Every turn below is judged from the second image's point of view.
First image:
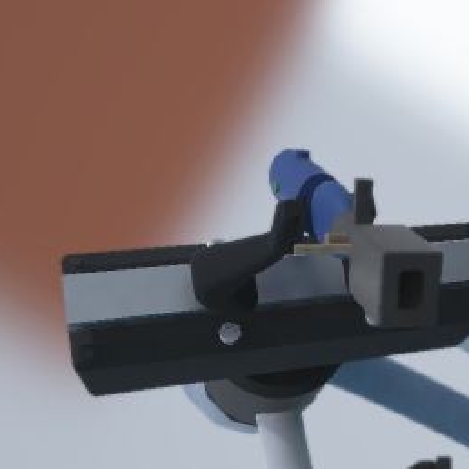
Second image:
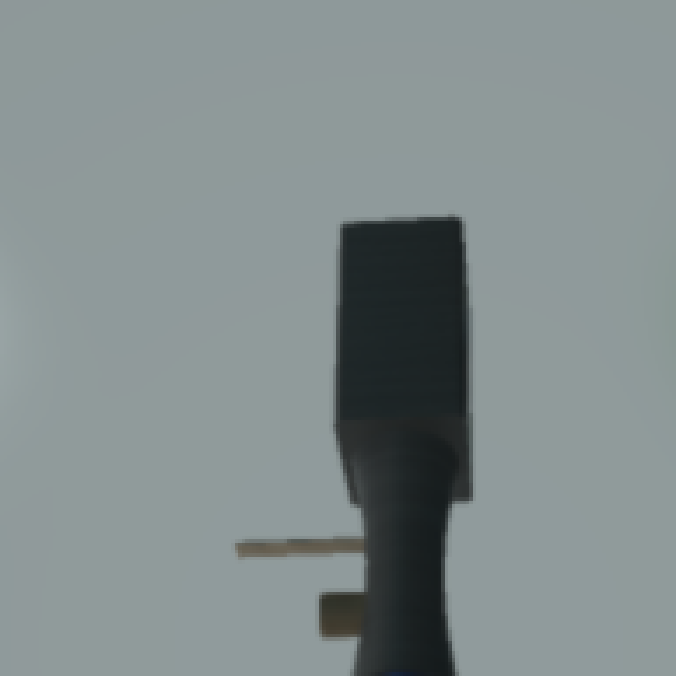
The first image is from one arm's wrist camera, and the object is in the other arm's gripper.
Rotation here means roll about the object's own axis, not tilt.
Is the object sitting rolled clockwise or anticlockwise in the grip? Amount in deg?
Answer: 5 degrees anticlockwise

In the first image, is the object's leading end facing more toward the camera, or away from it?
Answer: Toward

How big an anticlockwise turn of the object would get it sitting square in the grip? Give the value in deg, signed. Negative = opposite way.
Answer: -5
